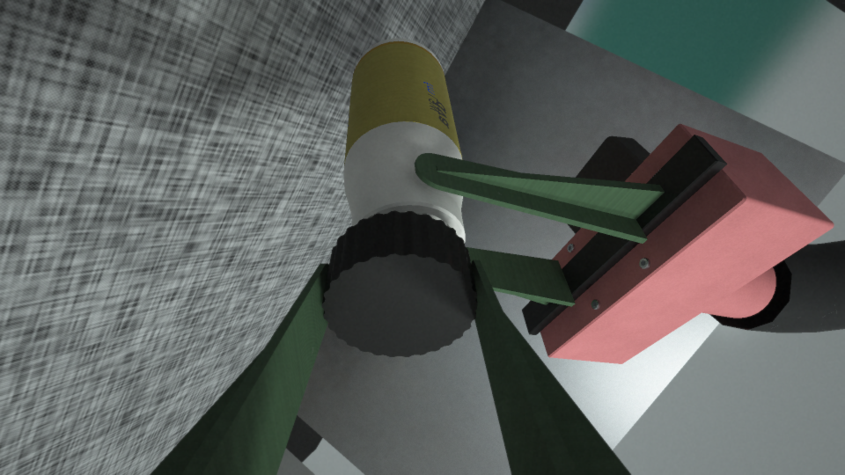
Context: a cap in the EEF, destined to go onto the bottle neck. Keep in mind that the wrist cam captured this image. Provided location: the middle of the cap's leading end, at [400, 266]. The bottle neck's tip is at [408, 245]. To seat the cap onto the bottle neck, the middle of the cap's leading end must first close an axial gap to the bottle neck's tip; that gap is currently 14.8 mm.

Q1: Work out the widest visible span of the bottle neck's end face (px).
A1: 110 px

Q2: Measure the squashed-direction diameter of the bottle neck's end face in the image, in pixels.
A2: 73 px

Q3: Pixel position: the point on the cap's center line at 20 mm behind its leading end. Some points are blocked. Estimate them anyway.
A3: [401, 310]

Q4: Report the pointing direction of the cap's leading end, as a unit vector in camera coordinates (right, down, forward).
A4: [-0.05, -0.64, 0.77]

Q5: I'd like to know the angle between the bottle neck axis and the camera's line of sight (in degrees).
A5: 49°

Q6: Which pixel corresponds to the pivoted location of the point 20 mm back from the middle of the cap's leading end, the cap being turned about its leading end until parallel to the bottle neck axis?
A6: [402, 315]

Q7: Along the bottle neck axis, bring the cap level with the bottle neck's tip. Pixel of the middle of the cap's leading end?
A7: [399, 236]

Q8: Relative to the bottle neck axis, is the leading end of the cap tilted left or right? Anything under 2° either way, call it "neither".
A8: neither

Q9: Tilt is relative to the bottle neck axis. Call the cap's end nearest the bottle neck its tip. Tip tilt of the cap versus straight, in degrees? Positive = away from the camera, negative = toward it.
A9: +8°

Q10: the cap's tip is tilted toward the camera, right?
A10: no

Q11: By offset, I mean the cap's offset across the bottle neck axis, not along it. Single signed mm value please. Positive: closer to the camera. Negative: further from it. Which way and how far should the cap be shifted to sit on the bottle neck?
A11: -5

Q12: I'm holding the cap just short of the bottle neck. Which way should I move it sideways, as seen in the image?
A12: Right.

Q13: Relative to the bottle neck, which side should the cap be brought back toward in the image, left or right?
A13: Right

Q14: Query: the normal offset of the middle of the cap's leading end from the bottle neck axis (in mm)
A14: 6 mm
